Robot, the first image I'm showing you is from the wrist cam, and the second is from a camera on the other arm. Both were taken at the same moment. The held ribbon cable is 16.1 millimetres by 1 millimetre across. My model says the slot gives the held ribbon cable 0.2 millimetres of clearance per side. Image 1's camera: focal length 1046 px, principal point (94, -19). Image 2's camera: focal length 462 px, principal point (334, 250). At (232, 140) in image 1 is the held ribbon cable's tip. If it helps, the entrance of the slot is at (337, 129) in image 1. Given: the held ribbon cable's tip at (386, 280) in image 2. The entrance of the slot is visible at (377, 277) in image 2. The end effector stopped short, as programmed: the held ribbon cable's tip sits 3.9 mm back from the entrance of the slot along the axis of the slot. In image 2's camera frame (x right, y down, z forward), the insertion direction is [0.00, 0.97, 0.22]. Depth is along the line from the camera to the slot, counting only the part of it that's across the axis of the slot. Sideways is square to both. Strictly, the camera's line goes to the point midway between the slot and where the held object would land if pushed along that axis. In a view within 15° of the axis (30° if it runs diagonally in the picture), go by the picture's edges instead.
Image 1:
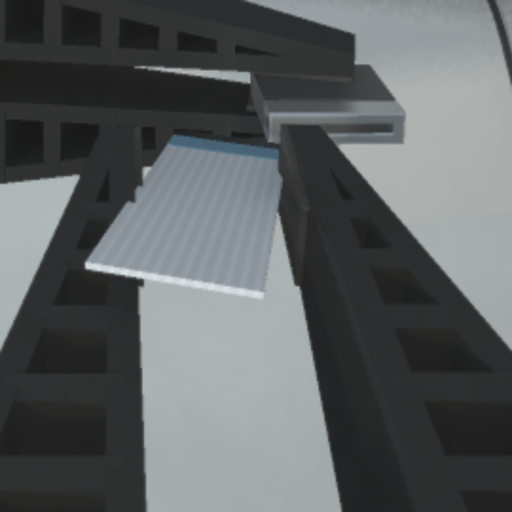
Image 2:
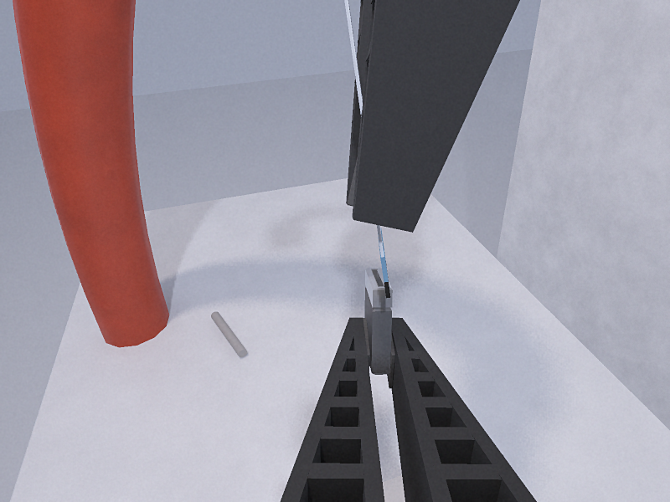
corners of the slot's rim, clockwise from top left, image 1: (281, 125), (393, 124), (393, 133), (281, 134)
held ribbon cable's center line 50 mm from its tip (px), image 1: (186, 247)
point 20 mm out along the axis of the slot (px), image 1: (369, 187)
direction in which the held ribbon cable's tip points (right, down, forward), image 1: [0.22, -0.06, 0.97]
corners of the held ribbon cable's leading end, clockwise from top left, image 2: (382, 265), (386, 264), (390, 297), (386, 298)
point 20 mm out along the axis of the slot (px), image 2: (379, 203)
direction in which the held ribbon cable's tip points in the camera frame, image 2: [0.17, 0.90, 0.41]
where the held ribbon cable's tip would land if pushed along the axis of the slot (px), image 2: (385, 296)
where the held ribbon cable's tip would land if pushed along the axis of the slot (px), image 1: (229, 130)
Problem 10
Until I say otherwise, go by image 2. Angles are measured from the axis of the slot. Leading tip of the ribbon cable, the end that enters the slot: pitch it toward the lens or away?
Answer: Toward the lens
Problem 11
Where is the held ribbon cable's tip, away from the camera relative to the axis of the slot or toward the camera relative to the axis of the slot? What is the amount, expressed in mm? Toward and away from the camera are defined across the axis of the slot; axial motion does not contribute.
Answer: toward, 15.8 mm
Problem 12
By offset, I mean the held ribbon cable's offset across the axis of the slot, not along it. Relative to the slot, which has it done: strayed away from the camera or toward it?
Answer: toward
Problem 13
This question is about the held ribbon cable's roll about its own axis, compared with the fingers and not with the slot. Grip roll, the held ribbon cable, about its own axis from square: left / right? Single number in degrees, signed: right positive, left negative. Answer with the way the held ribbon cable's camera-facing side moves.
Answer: -6
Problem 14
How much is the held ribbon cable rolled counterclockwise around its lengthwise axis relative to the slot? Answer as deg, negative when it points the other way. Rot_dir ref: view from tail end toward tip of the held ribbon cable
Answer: -5
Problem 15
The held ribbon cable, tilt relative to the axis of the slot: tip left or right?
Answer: right
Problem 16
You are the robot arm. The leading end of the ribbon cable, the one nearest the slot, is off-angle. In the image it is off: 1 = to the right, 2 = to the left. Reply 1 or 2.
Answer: 1
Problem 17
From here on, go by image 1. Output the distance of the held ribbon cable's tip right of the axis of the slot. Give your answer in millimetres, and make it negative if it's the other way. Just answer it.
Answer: -14.7
